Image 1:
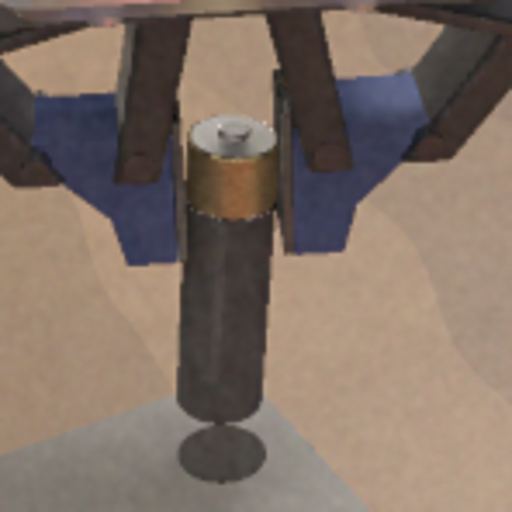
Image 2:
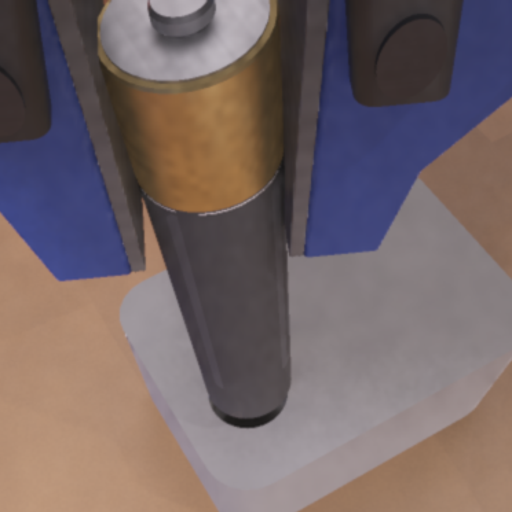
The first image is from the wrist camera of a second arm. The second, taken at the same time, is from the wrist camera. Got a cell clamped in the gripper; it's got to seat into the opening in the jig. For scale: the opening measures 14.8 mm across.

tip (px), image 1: [219, 399]
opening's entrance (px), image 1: [222, 453]
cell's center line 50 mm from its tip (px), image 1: [233, 135]
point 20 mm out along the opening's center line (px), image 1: [220, 356]
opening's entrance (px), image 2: [247, 392]
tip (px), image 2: [248, 380]
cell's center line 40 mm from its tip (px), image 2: [207, 148]
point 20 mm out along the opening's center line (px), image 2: [242, 321]
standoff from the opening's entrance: 8.9 mm
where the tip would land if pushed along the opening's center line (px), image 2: [250, 407]
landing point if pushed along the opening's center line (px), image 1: [219, 441]
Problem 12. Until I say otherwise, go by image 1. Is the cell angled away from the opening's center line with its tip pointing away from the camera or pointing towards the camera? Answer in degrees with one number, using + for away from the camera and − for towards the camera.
-0.4
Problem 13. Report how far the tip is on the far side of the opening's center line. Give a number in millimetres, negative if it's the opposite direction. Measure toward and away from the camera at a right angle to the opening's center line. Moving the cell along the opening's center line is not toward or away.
3.2
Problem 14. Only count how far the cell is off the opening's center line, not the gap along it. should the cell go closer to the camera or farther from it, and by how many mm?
closer to the camera, 3.2 mm
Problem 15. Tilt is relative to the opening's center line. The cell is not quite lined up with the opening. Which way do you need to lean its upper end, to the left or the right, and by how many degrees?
To the left, 3.5°
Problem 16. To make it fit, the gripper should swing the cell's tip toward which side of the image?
Right
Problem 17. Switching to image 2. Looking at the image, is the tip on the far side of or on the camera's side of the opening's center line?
camera's side
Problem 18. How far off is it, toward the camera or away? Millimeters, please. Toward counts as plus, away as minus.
+3.2 mm
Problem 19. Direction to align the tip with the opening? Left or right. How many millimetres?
left, 0.3 mm
